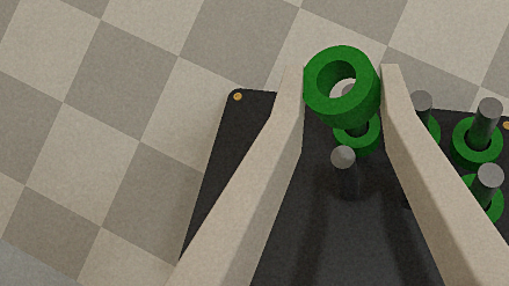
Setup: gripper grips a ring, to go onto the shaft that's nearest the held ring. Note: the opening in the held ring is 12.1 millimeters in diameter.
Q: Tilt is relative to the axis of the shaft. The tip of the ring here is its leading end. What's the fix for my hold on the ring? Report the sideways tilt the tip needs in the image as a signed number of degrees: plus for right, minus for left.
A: -13°
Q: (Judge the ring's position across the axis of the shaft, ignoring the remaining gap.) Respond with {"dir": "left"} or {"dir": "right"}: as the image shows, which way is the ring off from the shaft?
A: {"dir": "right"}
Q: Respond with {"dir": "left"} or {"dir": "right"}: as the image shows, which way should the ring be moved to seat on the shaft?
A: {"dir": "left"}
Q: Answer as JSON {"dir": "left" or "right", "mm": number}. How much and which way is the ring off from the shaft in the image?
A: {"dir": "right", "mm": 4.9}
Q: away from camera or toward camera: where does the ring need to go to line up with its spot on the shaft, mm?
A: toward camera, 2.9 mm
